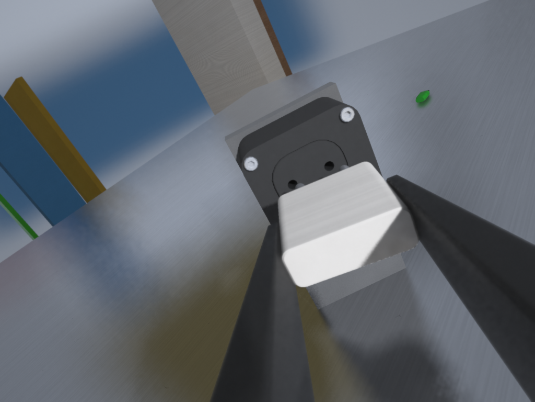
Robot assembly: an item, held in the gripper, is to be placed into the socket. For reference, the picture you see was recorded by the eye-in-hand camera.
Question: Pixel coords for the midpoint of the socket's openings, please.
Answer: x=310, y=175

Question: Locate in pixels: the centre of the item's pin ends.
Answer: x=321, y=178

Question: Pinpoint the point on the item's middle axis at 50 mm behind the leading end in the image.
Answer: x=347, y=245

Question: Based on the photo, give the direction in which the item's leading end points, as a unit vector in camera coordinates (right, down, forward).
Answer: [0.00, -0.42, 0.91]

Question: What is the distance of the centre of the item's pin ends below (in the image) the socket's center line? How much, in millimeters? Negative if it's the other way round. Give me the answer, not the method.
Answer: -5.4

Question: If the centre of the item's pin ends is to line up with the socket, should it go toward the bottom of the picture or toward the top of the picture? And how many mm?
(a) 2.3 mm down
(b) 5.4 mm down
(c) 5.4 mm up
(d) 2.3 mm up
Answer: b

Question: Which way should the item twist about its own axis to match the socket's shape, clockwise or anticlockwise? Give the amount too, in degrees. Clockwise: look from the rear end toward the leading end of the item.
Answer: anticlockwise, 2°

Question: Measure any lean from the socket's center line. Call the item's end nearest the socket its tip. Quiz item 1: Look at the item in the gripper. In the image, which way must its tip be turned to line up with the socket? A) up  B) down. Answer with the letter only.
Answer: B

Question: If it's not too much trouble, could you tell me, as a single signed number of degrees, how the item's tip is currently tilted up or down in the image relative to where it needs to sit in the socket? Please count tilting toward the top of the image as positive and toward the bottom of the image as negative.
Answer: +2°

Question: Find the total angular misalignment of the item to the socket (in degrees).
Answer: 7°
